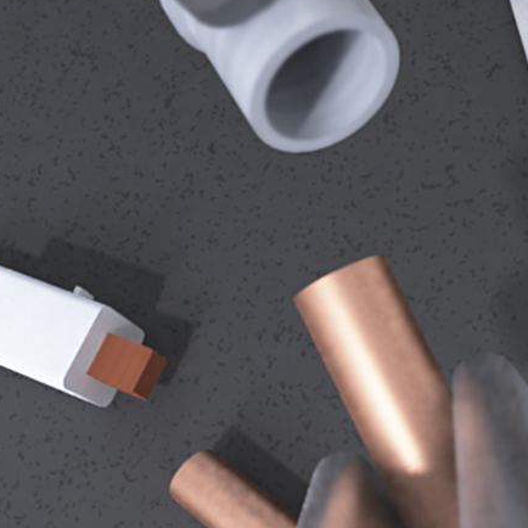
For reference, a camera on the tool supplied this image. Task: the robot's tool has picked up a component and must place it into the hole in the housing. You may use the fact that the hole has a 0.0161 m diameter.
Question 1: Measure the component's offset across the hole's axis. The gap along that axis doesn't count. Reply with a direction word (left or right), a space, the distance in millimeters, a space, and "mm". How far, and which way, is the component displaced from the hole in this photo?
left 12.4 mm

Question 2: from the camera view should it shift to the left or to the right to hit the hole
to the right

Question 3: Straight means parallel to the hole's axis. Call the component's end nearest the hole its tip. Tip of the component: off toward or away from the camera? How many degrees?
Toward, 20°

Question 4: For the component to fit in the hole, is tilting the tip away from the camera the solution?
Yes

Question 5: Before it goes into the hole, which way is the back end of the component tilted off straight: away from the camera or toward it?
The back end is tilted 20° away from the camera.

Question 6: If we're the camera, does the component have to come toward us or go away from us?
toward us

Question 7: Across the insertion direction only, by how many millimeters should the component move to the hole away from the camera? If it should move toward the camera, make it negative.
-30.3 mm

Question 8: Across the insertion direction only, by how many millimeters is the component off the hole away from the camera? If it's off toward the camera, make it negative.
+30.3 mm
